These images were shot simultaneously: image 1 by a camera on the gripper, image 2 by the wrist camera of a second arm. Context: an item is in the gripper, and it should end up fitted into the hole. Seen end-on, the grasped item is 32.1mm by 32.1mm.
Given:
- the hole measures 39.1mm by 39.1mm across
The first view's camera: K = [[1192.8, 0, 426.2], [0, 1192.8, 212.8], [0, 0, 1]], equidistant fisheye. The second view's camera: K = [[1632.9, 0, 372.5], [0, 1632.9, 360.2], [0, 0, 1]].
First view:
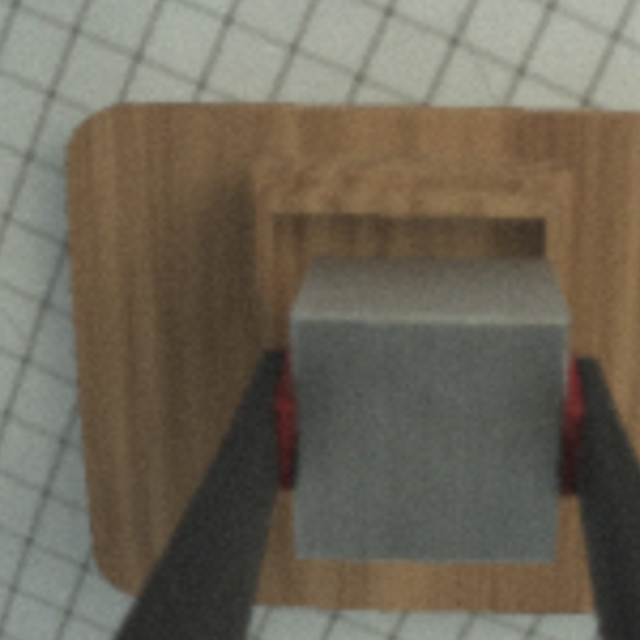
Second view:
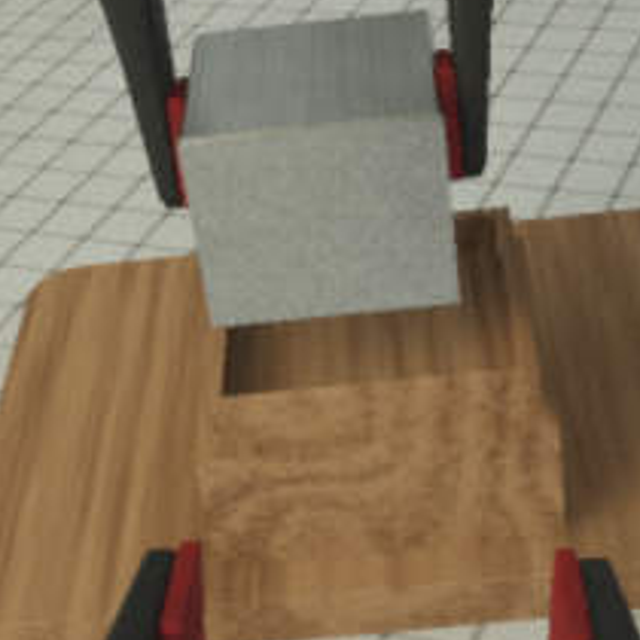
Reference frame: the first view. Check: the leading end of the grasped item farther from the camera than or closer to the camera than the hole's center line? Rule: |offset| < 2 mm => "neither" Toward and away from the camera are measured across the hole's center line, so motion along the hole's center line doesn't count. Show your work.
The first view: leading end at (430, 367), hole at (407, 346)
The second view: leading end at (335, 254), hole at (366, 300)
Let g be the gap along the axis, d the offset away from the first view's camera, and s the offset to the right in the first view
s ≈ 3.4 mm
In the first view it looks 2.7 mm out along the axis: 0.33 g + 0.95 d - 0.03 s = 2.7
In the second view it looks 6.8 mm out along the axis: 0.84 g + 0.54 d + 0.04 s = 6.8
Solving: g = 7.8 mm, d = 0.2 mm
Final answer: neither
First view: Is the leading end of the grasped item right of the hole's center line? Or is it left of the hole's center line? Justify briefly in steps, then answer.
Leading end at (430, 367), hole at (407, 346)
Gap along the axis ≈ 7.7 mm
Pushed straight in, it lands at (430, 349)
Its miss has a component of 23.4 px right
Scale that way ≈ 6.86 px/mm
Offset = 23.4 / 6.86 = 3.4 mm
Final answer: right
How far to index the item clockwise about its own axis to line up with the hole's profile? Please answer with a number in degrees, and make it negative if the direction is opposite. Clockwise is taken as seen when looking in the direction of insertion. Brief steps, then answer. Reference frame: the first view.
Across its leading end, its midline runs from (319, 364) to (540, 368)
Matched to the hole, that would run from (319, 364) to (540, 368)
So it's rolled about 0°
Final answer: 0
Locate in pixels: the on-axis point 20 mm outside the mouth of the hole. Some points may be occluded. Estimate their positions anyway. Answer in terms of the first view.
(403, 395)
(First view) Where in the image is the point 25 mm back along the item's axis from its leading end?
(428, 437)
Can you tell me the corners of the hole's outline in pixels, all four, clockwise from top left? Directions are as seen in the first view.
(271, 212), (547, 217), (534, 470), (276, 463)
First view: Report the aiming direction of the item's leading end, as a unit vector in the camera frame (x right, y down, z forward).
[0.01, -0.22, 0.98]
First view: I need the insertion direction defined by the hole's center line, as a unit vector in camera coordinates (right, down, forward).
[0.01, -0.22, 0.98]
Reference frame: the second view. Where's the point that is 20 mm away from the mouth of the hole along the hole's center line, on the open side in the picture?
(350, 174)
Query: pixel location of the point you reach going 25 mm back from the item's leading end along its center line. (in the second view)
(312, 88)
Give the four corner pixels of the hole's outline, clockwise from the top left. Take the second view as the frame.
(234, 242), (494, 215), (520, 367), (220, 397)
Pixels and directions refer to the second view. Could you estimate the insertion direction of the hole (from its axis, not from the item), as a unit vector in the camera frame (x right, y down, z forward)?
[0.11, 0.81, 0.57]
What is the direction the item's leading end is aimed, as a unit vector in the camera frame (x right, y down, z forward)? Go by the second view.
[0.10, 0.81, 0.57]
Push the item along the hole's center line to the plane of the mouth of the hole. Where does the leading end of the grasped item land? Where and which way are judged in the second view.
(342, 301)
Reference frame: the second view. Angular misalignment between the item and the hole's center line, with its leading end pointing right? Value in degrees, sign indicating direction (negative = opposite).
0
